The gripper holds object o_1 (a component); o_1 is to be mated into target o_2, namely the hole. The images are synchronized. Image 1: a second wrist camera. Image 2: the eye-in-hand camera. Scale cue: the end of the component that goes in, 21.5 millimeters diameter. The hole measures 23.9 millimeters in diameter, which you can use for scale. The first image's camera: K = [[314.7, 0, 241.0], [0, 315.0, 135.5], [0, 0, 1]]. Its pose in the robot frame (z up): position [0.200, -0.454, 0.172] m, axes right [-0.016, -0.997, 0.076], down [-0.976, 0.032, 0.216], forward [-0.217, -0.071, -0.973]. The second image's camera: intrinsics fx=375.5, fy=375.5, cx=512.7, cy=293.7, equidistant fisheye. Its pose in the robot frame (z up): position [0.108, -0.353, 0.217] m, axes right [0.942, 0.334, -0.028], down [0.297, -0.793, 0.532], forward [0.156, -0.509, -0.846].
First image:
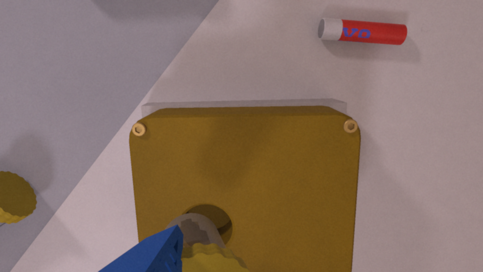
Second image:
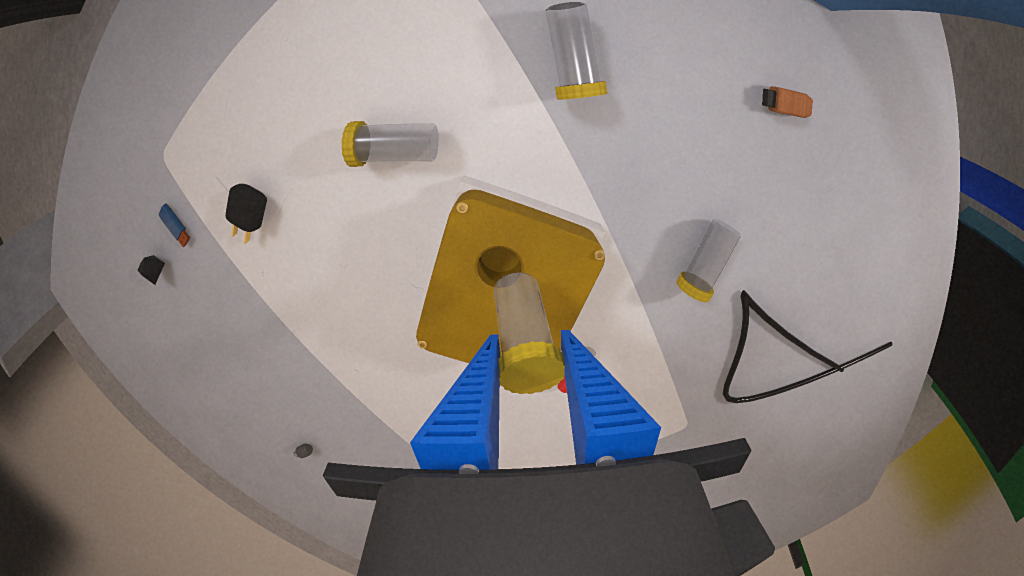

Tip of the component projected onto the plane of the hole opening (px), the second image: x=515, y=268
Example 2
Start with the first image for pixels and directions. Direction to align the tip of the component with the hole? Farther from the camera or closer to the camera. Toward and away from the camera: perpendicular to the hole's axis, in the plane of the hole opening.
Farther
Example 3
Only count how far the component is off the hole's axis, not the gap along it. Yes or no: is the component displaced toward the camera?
Yes
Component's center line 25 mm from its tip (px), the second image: x=523, y=328
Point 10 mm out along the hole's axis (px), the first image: x=203, y=241
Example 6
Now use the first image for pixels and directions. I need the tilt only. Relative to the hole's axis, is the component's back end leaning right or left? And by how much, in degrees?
8.9° right
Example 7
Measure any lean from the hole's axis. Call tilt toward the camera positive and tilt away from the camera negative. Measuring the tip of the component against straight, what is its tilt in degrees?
-15.5°
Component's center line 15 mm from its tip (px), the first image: x=193, y=255
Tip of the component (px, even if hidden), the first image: x=190, y=240
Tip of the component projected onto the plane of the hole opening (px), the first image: x=198, y=213
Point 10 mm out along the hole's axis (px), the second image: x=498, y=277
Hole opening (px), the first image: x=206, y=229
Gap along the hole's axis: 22.9 mm
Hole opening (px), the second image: x=499, y=268
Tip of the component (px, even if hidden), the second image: x=515, y=288
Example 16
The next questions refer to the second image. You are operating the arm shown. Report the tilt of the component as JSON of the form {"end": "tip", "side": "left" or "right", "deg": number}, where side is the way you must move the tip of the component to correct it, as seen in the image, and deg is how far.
{"end": "tip", "side": "right", "deg": 8.0}
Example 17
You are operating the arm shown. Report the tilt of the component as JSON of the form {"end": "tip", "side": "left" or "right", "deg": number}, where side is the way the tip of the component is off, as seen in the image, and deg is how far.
{"end": "tip", "side": "left", "deg": 8.0}
